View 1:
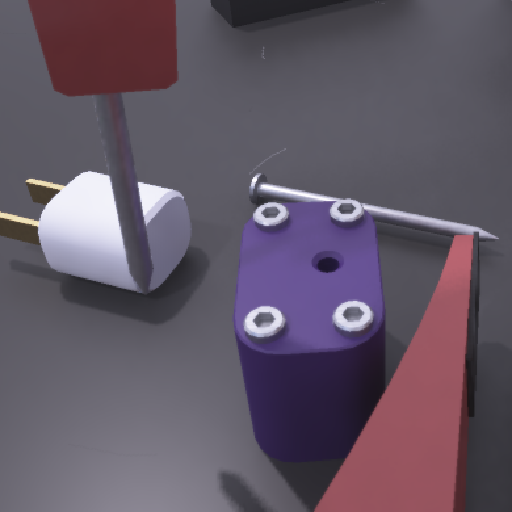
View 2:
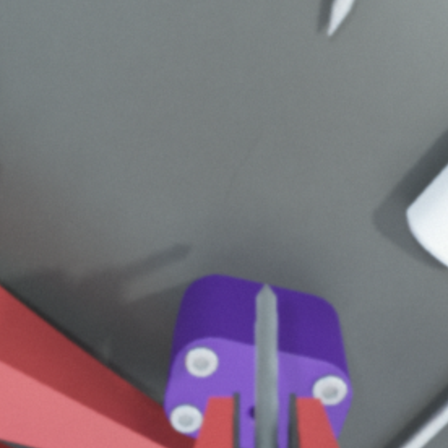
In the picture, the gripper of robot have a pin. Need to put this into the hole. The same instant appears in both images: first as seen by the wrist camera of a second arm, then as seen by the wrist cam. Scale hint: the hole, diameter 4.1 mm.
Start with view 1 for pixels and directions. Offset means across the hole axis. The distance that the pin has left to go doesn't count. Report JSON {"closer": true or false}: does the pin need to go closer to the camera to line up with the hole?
{"closer": false}

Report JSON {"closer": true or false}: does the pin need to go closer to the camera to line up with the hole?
{"closer": false}

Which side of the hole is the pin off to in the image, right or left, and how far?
Left, 31.3 mm

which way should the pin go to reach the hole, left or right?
right

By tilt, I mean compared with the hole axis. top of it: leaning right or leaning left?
right

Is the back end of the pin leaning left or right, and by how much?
Right, 4°
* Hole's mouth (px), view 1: (327, 261)
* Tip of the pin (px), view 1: (146, 293)
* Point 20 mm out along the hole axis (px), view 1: (322, 173)
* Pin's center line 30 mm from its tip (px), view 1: (117, 147)
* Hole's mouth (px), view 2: (258, 415)
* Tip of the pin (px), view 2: (266, 285)
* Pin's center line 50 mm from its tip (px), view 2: (266, 444)
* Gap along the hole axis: 1.2 mm
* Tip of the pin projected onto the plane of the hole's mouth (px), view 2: (266, 282)
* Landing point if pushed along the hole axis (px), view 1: (147, 298)

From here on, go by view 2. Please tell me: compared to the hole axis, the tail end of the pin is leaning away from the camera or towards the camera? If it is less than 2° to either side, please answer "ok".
Away

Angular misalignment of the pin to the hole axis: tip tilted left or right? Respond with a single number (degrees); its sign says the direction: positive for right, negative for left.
1

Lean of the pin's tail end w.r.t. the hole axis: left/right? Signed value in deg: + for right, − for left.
-1
